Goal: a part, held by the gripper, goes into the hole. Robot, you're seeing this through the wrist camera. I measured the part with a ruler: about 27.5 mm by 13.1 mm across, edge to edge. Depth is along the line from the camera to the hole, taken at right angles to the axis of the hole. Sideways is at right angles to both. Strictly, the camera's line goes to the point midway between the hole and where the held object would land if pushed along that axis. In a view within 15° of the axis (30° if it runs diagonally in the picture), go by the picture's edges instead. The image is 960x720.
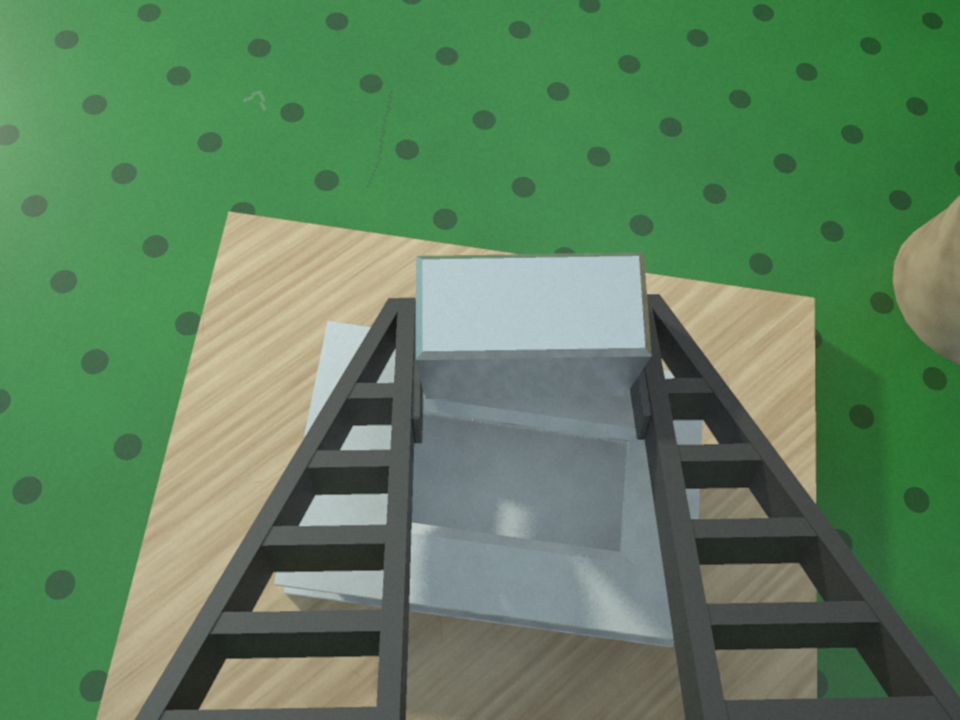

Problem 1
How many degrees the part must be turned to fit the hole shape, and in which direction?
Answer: 8.4° clockwise
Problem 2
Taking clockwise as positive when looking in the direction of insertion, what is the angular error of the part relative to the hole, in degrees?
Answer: -8.4°
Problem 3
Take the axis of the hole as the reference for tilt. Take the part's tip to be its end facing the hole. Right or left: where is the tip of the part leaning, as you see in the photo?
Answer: right
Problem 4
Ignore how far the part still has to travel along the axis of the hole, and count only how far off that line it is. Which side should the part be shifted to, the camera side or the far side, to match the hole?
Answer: The camera side, 15.7 mm.
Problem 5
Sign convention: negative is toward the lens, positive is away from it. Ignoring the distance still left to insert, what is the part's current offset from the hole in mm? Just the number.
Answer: 15.7
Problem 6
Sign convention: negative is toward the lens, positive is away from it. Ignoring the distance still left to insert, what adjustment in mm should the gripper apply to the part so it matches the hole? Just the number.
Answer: -15.7
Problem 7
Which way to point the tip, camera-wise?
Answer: Toward the camera.
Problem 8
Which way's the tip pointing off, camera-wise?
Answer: Away from the camera.
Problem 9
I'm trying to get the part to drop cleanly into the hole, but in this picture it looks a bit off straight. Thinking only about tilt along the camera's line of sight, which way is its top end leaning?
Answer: Toward the camera
